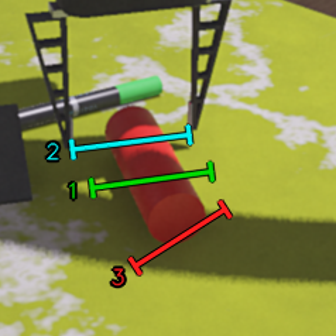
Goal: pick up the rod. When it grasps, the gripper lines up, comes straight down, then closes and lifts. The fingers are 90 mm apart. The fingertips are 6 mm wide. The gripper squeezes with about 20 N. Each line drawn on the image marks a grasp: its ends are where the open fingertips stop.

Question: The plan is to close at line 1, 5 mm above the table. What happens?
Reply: It's held firmly, and lifts cleanly.
